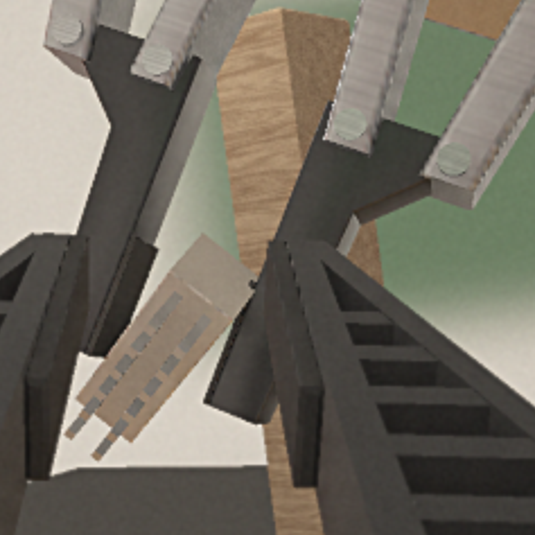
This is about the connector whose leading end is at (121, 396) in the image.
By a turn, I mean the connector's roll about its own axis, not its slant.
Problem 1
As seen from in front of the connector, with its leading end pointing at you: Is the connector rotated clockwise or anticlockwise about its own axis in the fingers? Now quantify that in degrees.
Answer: clockwise, 21.3°
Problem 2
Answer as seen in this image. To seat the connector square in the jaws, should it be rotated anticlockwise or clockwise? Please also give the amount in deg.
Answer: anticlockwise, 21.3°
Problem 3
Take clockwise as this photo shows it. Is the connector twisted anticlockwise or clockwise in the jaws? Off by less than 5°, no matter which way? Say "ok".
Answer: clockwise
